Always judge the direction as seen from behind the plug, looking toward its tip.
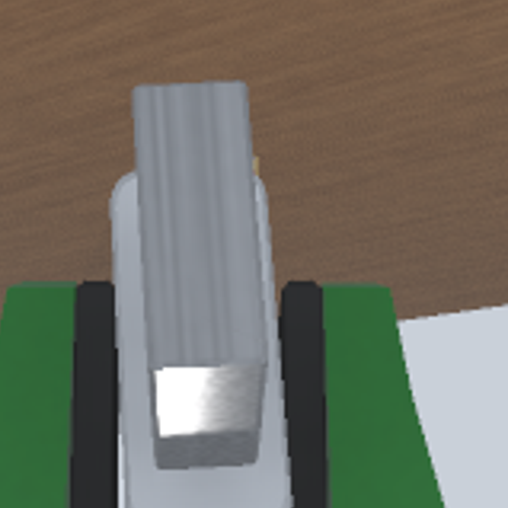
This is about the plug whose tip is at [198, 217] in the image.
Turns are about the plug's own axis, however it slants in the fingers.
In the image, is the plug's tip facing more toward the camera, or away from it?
Toward
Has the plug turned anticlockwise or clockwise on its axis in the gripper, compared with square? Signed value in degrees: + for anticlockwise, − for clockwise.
-4
